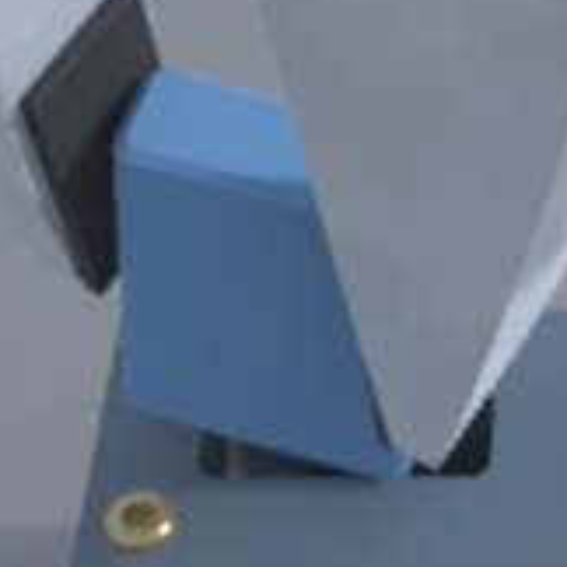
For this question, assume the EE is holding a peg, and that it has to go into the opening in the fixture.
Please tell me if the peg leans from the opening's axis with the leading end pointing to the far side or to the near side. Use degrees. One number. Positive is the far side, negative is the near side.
9
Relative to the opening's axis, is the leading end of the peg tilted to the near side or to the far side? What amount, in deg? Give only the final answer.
9 degrees to the far side
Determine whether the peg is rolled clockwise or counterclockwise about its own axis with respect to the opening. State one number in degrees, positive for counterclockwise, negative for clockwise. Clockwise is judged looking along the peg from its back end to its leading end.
-11
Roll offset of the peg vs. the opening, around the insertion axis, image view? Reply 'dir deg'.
cw 11
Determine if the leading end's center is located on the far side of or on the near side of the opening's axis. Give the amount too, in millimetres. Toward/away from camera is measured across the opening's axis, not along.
1.8 mm to the far side
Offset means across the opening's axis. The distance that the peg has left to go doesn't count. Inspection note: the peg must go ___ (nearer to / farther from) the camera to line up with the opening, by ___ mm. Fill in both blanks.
Nearer to, 1.8 mm
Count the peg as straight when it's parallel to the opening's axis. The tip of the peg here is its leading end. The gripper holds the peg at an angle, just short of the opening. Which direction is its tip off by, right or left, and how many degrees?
Left, 9 degrees
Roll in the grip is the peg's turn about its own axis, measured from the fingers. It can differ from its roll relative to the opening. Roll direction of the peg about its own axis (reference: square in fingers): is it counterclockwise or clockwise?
Counterclockwise
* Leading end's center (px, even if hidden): (278, 406)
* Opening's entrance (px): (347, 433)
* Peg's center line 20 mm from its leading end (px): (285, 272)
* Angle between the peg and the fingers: 9 degrees
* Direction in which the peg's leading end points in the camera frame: [-0.14, 0.54, 0.83]
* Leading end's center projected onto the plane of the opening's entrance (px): (284, 431)
